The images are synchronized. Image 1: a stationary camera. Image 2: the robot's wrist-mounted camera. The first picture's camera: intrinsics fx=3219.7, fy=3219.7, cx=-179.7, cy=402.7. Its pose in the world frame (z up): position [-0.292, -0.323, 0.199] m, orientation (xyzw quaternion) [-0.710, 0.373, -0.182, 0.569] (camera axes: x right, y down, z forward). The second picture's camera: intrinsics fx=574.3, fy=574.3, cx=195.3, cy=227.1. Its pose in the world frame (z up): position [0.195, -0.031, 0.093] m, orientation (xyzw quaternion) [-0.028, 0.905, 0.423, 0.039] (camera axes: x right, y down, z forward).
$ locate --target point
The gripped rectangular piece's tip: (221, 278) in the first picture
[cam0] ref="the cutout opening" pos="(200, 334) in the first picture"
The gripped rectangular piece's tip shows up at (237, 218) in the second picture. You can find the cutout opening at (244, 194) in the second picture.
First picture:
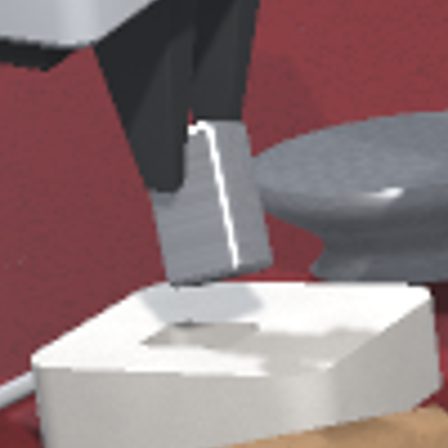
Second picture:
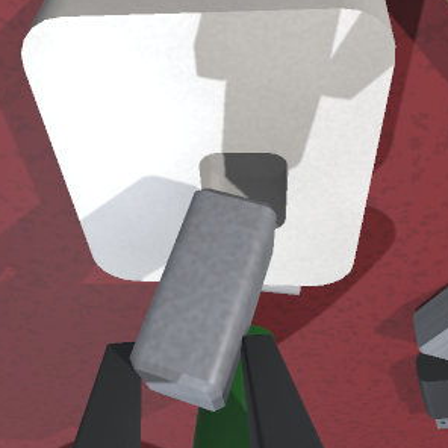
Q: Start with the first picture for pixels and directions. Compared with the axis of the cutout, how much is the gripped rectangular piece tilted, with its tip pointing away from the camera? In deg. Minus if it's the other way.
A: -20

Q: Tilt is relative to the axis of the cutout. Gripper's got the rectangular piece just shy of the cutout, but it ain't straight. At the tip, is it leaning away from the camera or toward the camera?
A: Toward

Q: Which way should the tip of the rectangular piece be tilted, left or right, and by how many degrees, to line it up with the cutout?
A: Left, 3 degrees

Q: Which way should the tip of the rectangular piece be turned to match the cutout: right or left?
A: Left

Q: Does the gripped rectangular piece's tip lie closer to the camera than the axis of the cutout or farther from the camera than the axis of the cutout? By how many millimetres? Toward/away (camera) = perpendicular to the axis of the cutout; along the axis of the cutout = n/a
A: 2.8 mm closer

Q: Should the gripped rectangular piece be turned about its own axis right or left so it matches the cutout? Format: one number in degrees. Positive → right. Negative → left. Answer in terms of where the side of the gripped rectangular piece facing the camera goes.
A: 3

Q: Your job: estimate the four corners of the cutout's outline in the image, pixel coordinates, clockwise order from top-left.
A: (134, 345), (174, 320), (266, 323), (227, 349)

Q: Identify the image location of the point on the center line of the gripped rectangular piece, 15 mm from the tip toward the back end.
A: (206, 203)

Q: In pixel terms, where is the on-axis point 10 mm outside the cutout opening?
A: (193, 286)

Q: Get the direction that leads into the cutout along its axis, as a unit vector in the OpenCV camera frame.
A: [0.17, 0.94, 0.29]

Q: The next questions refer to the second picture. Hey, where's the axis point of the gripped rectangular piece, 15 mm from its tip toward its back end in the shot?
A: (208, 300)

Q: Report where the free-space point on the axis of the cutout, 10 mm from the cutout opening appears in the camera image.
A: (241, 235)

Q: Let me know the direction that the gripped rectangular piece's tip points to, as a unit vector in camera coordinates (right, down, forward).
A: [0.33, -0.86, 0.39]

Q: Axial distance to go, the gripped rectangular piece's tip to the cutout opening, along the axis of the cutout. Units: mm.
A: 11.5 mm

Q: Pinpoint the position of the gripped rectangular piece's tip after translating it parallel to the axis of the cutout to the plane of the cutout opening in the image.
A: (240, 170)

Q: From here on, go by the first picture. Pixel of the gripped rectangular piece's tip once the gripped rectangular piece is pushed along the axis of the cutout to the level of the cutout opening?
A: (229, 334)

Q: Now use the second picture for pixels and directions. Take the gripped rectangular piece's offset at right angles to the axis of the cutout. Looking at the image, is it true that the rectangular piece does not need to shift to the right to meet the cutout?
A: No

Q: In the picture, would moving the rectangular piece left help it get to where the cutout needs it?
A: No
